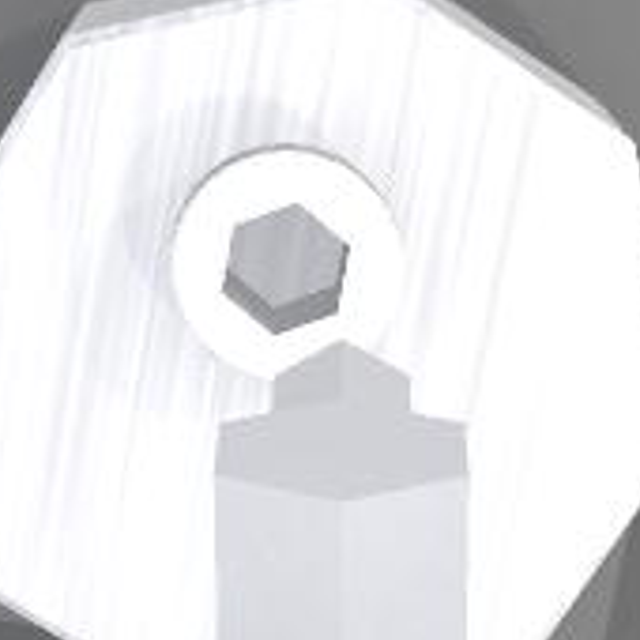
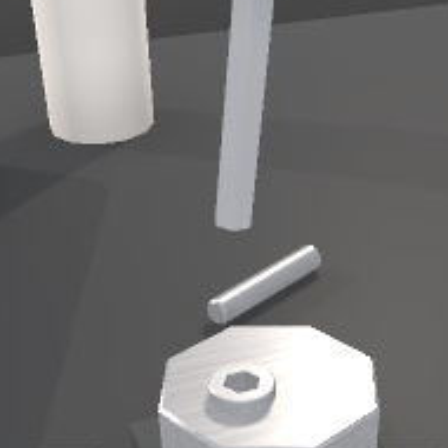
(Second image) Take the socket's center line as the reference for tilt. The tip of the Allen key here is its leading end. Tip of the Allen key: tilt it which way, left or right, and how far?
7° to the right

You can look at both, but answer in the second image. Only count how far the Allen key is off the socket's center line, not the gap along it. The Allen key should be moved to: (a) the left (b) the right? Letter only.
b

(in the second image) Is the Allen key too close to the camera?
No.

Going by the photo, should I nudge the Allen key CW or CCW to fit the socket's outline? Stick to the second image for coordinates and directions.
Nudge it 11° CW.

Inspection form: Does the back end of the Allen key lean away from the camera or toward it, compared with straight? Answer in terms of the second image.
The back end leans 2° away from the camera.

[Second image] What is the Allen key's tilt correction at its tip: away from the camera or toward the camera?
The tip needs 2° away from the camera.
